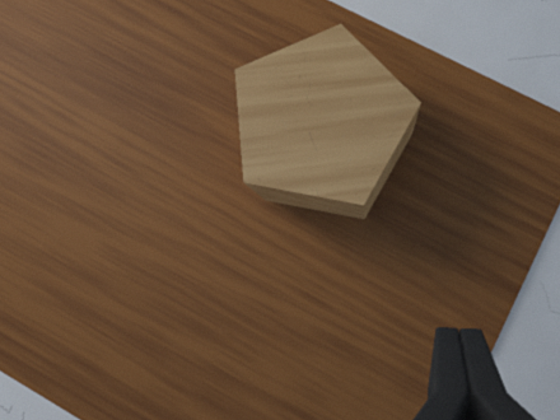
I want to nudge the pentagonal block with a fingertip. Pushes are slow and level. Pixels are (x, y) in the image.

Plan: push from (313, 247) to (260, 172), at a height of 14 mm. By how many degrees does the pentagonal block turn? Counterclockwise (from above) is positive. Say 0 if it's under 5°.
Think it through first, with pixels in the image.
In the image, it goes mostly up.
The center of mass is at (325, 130).
The push's line passes left of the center of mass.
Pushing up, left of the center of mass, turns it clockwise.
Answer: -26
